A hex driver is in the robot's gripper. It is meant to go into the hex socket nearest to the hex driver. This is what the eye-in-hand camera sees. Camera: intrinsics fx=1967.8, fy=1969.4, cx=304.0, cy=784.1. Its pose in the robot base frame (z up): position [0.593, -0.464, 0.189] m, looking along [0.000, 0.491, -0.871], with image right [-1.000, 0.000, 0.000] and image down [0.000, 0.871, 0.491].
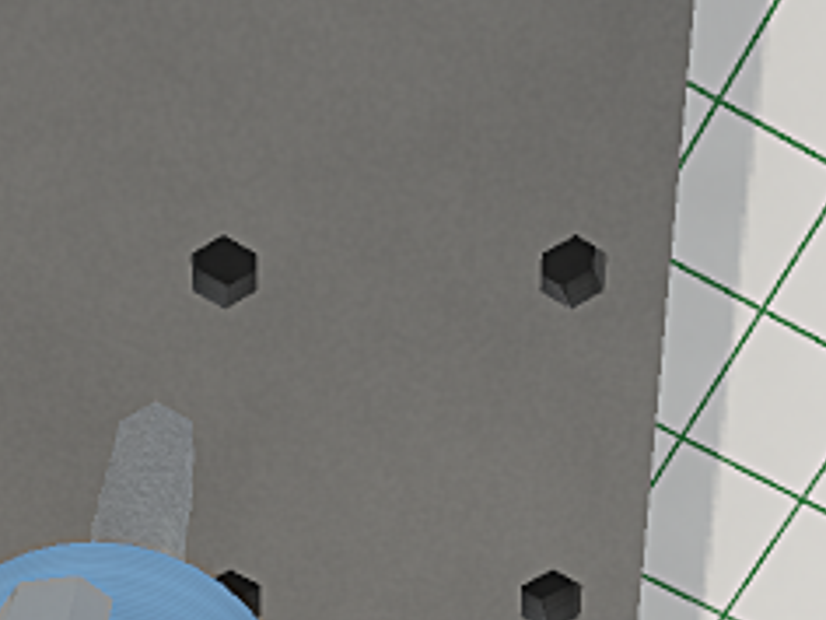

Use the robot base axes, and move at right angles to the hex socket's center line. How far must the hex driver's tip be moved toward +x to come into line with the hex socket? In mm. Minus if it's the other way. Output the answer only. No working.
-4
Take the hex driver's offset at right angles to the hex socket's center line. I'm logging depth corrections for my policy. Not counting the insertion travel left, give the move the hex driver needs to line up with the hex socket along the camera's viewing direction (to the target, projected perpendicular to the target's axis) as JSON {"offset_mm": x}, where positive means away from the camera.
{"offset_mm": -5}
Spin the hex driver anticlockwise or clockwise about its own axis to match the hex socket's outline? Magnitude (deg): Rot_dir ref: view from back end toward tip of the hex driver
0°
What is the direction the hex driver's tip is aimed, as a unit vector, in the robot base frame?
[0.00, 0.00, -1.00]
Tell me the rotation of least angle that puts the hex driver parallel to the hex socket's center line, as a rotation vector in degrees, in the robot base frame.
[0, 0, 0]
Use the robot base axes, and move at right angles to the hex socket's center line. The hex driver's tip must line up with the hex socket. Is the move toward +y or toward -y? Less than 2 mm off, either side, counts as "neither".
-y
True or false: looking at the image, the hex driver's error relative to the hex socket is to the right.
False
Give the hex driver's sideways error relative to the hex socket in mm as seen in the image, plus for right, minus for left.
-3 mm
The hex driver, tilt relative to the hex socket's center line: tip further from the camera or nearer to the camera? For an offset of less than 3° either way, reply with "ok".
ok
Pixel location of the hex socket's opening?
[224, 272]
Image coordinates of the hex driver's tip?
[157, 440]
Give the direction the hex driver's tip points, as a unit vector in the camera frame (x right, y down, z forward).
[0.00, -0.49, 0.87]
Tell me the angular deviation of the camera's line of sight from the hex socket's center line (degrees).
15°
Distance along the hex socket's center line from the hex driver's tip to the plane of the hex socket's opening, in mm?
29 mm
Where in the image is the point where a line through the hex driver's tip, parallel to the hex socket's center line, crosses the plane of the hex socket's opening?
[179, 326]
